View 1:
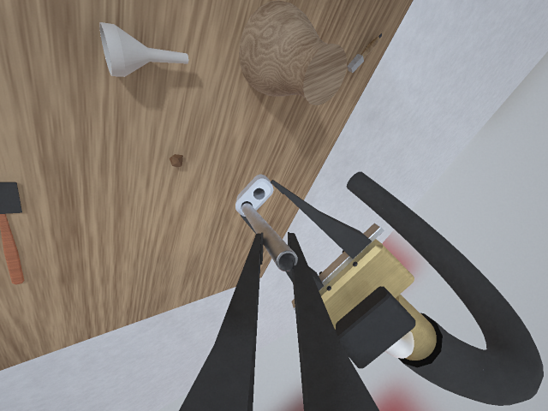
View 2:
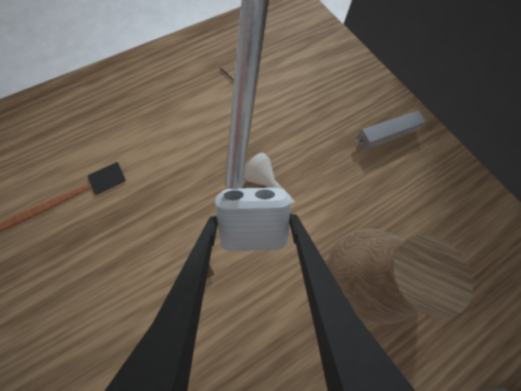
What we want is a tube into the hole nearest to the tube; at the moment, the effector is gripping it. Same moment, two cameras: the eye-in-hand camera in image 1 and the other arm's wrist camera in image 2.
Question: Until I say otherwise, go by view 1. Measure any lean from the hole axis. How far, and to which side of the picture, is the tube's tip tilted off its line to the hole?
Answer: 8.6° to the left
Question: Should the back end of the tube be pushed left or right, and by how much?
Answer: Left, 8.6°
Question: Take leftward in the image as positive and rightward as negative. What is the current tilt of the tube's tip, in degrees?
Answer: 8.6°
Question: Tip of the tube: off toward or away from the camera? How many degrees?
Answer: Away, 5.2°
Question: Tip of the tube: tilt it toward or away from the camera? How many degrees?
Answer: Toward, 5.2°
